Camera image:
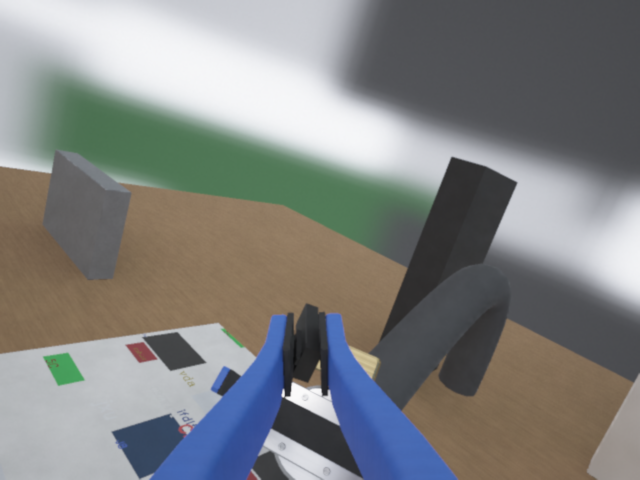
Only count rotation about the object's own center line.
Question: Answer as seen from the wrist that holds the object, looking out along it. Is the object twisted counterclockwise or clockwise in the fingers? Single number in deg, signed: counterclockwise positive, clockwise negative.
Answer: -24
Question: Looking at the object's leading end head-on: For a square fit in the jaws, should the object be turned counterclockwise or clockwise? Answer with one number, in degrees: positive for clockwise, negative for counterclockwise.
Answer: 24
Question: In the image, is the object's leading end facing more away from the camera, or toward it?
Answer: Away
